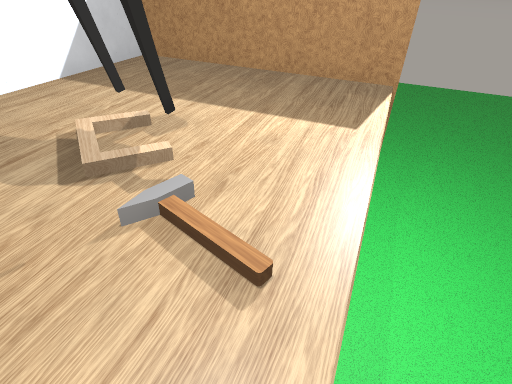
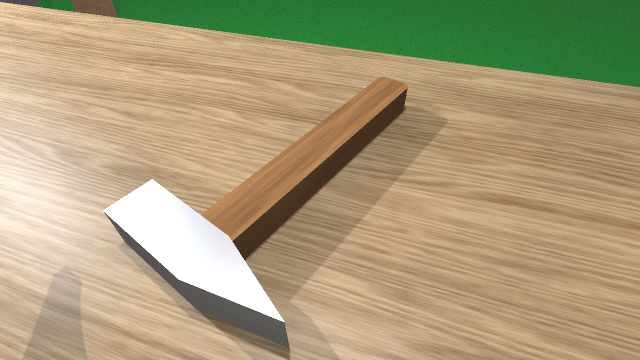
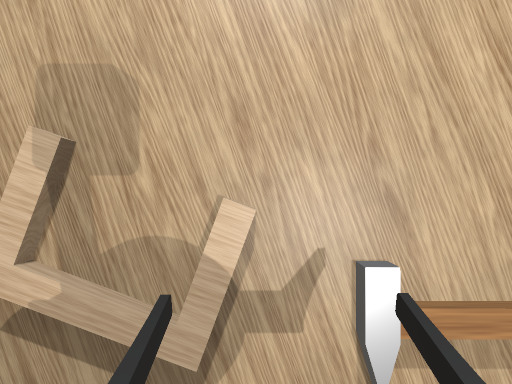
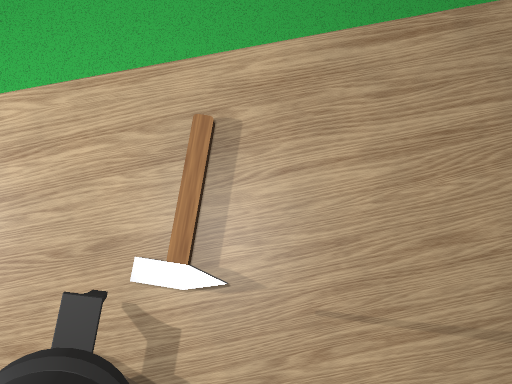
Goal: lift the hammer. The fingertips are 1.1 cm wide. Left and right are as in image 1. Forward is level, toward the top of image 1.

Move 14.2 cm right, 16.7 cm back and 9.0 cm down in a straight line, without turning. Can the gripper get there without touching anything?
No.
